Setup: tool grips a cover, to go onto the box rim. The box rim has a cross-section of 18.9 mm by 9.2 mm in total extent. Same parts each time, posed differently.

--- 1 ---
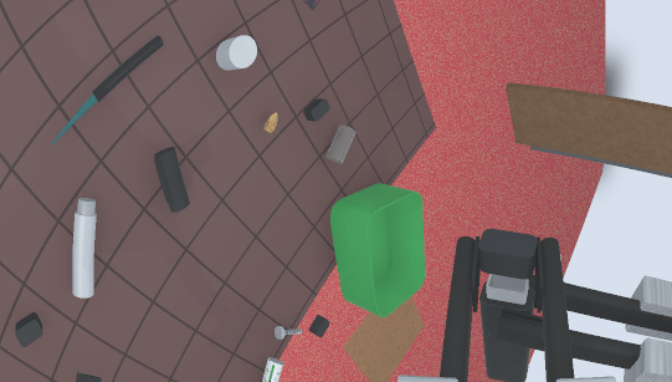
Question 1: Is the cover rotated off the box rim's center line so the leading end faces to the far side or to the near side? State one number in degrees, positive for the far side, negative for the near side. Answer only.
0
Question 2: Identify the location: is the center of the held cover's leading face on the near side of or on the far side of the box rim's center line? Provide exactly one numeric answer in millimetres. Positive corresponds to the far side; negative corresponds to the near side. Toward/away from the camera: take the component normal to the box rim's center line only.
0
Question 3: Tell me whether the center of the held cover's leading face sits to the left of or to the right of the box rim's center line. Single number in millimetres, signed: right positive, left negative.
0
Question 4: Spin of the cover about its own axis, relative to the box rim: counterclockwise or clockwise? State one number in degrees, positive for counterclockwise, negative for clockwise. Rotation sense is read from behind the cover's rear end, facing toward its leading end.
0
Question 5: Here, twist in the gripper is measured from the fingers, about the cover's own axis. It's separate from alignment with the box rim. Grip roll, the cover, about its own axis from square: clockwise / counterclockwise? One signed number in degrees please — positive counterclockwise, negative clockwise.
-12

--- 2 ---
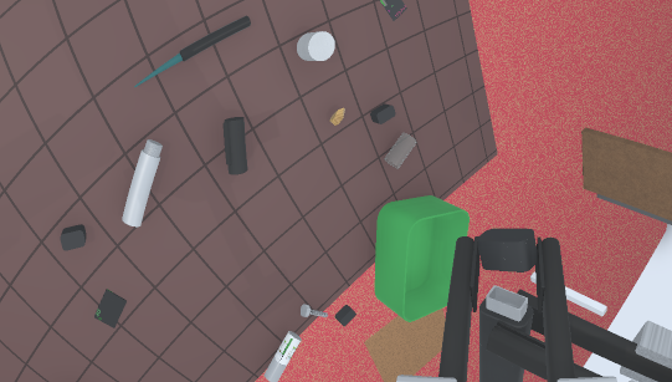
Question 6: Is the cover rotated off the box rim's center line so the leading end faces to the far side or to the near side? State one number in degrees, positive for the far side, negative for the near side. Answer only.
-16
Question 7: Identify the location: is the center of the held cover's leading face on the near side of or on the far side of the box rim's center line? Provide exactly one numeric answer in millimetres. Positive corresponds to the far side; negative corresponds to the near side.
-2
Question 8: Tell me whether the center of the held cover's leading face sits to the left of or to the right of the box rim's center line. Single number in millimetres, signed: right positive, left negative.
0
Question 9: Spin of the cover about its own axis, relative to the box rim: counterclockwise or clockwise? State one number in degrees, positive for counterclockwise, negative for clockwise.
0
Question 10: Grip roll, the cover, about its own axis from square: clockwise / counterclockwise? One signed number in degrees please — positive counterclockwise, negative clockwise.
-27

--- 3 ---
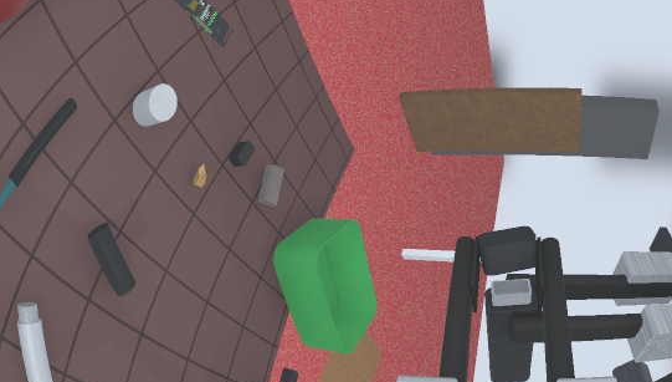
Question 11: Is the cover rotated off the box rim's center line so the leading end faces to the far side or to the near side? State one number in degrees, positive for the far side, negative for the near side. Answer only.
-17
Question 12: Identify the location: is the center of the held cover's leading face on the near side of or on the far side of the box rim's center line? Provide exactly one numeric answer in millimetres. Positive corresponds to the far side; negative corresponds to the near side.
-3
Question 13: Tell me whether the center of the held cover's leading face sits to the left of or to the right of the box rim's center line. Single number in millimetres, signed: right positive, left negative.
-1
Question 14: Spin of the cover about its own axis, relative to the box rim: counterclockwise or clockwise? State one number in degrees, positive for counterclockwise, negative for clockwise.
+8
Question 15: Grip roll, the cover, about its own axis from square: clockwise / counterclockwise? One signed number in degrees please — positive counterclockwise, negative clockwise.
+13

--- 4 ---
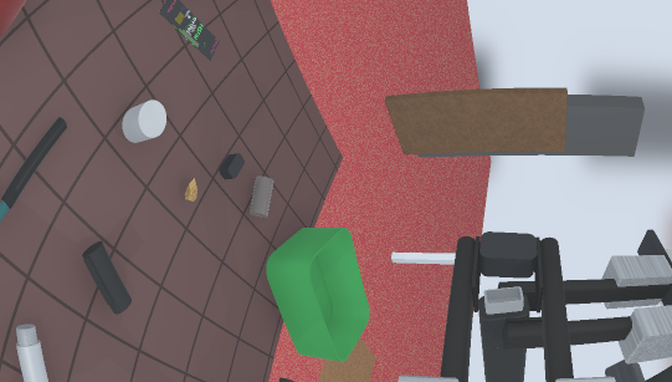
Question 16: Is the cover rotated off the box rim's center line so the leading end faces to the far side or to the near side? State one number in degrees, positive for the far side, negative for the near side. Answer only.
+7
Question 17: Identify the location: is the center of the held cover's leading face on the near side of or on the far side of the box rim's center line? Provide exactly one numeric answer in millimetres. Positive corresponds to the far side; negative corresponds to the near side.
-2
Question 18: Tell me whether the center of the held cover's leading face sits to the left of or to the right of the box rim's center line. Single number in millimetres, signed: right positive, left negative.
+1
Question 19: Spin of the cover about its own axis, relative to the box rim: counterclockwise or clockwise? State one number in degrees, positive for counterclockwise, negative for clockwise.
-8
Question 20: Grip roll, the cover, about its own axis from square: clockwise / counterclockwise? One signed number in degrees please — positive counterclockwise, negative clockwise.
0

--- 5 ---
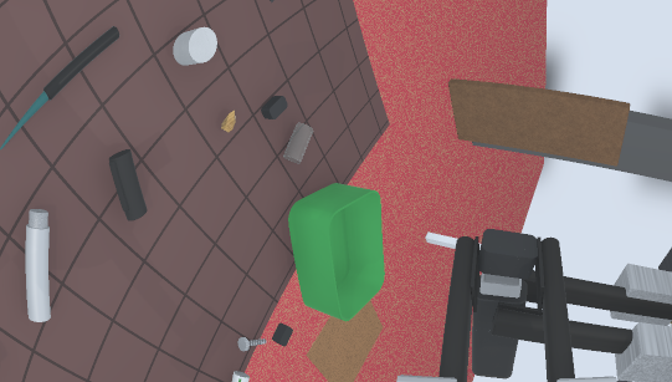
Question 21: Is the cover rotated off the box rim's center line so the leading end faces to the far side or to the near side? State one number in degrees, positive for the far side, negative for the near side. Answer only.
0
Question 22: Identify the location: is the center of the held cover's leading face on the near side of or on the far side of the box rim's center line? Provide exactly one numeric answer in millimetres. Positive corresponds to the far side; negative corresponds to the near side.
-2
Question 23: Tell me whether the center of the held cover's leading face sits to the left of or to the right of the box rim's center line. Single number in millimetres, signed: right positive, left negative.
+1
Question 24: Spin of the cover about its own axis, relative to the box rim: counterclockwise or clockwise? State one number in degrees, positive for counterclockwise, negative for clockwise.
+4
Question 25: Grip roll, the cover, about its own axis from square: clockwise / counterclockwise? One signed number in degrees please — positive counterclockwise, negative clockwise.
0

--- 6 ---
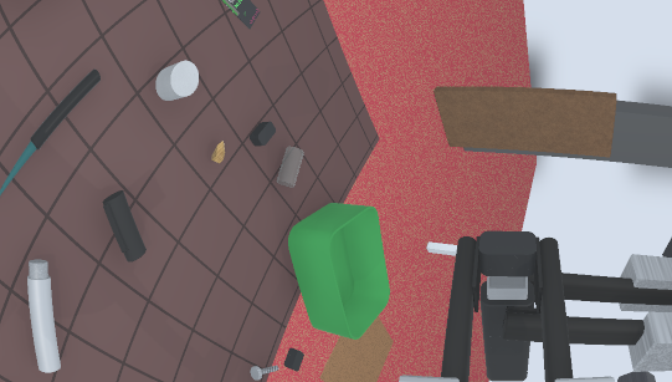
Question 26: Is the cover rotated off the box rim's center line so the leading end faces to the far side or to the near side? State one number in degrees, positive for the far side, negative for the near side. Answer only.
0
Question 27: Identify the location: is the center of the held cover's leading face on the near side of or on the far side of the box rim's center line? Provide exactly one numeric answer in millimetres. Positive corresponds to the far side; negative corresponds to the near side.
0
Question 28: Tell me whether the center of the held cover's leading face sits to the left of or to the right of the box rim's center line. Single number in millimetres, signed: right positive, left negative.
0
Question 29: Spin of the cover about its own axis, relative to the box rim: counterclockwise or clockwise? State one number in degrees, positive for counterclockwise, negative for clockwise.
0
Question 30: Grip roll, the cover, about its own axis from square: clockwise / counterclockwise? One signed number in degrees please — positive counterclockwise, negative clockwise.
0

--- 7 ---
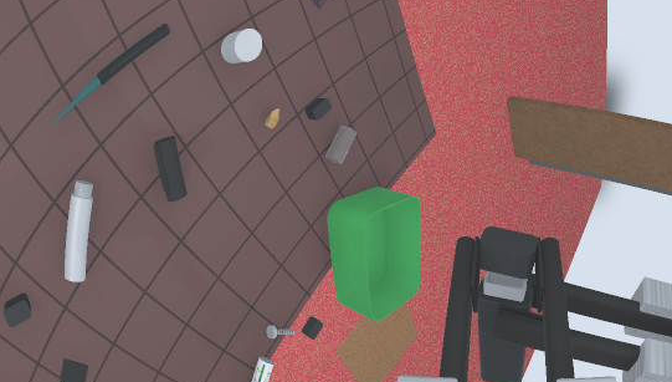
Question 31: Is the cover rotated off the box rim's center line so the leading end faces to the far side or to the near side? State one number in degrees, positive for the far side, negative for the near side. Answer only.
-5
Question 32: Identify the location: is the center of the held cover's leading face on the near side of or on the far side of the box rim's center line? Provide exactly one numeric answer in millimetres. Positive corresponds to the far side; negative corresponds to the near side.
0
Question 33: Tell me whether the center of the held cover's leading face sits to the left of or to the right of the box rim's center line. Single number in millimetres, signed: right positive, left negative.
0
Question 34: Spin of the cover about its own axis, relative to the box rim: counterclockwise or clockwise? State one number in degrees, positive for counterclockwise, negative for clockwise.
0
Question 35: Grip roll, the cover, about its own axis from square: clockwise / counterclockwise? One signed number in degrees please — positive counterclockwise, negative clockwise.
-13

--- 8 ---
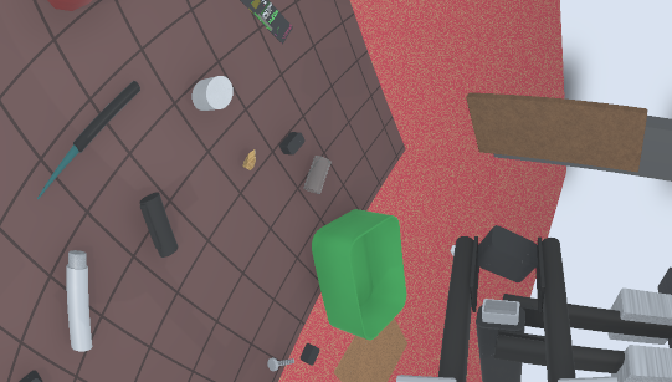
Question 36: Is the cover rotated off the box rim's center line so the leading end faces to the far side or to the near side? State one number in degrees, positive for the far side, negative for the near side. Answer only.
+3
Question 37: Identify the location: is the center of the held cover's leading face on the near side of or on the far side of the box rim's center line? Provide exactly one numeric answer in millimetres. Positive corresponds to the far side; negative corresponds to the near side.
-3
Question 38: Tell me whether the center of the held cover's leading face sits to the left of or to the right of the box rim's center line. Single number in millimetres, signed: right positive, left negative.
0
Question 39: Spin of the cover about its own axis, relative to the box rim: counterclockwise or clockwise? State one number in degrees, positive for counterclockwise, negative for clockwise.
+5
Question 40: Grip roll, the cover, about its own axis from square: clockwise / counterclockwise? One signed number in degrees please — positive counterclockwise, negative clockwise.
-1
